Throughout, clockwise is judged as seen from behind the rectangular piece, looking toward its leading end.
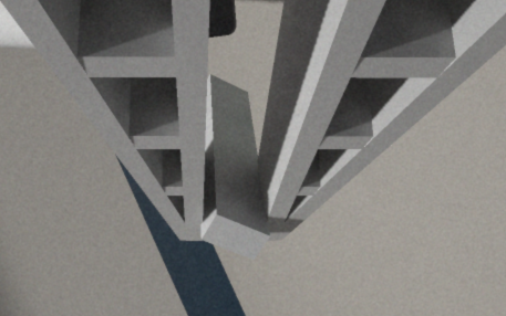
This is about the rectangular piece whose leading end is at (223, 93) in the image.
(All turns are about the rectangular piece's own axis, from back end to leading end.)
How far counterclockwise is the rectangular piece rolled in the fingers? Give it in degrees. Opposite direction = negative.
-26
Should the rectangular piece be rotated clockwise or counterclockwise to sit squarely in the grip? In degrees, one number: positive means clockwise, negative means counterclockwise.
-26
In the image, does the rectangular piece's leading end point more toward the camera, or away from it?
Away
